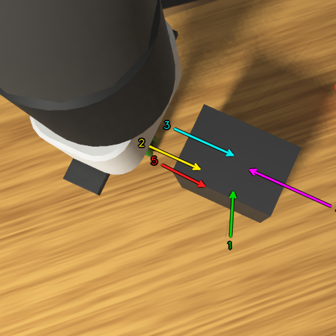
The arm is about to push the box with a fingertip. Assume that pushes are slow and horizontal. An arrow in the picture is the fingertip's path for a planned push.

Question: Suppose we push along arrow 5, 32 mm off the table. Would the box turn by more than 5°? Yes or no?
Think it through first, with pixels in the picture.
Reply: The push goes from [162, 164] to [204, 185].
In the picture, it goes mostly right.
The center of mass is at [234, 169].
The push's line passes below the center of mass.
Pushing right, below the center of mass, turns it counterclockwise.
Answer: Yes
